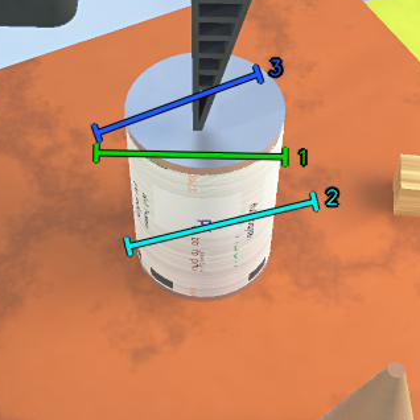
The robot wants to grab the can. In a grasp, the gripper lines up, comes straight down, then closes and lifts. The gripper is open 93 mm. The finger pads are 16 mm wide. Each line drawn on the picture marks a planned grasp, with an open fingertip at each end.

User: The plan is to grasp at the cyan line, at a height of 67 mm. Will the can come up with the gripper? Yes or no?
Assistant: No
